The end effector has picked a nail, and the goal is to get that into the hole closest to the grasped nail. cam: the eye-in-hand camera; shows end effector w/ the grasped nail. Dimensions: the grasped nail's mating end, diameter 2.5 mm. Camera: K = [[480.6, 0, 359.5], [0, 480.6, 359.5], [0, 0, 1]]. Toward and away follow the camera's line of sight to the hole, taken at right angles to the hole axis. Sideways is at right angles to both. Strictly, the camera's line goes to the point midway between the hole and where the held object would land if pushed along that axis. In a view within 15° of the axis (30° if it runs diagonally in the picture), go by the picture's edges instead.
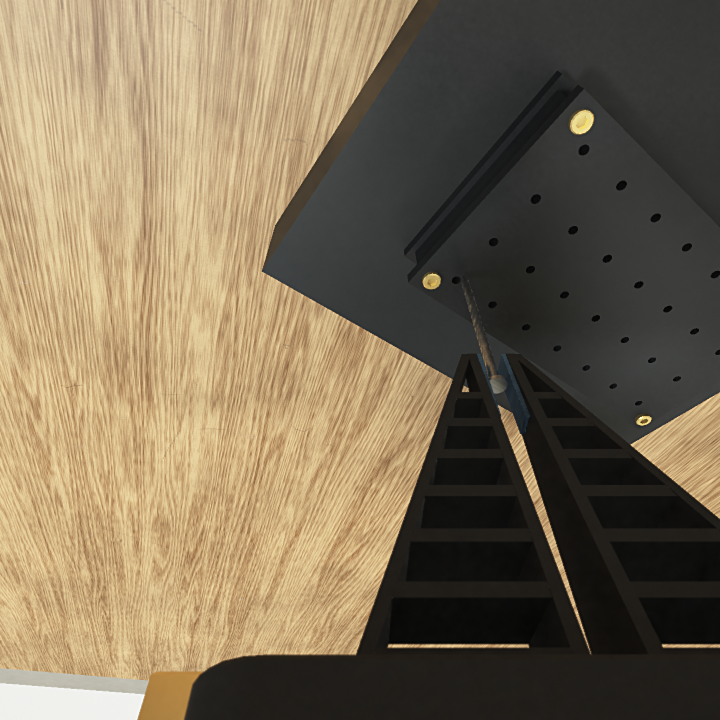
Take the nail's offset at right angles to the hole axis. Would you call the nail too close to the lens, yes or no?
Yes
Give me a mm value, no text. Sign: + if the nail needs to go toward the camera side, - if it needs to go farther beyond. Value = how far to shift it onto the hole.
-1.3
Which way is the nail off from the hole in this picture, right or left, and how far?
Right, 2.6 mm
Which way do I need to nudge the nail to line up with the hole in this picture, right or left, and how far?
Left, 2.6 mm
